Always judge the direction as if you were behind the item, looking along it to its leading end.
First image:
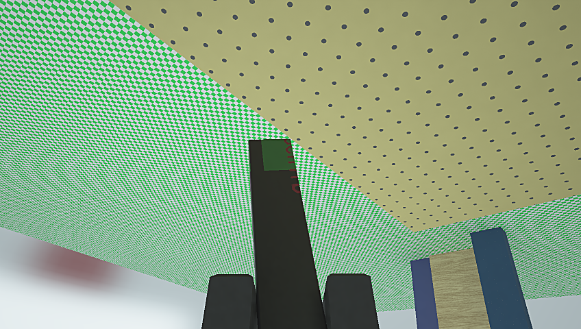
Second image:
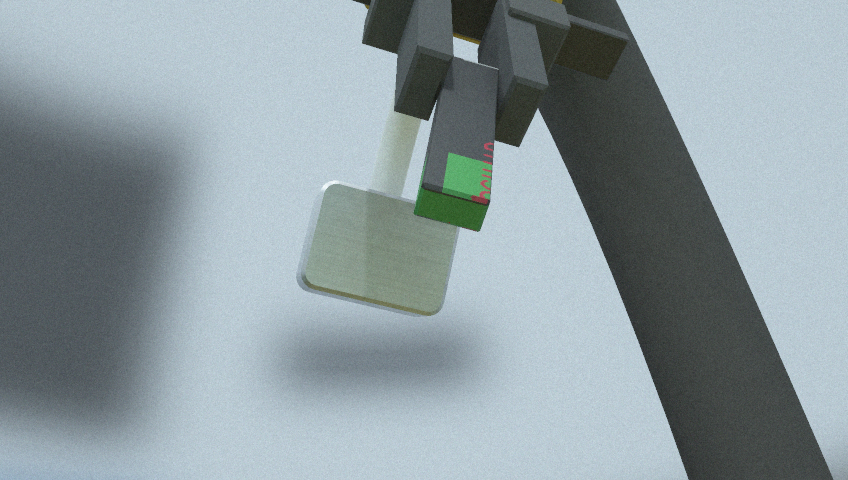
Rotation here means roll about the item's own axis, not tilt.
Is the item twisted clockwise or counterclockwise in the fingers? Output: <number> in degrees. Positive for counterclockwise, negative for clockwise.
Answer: -4
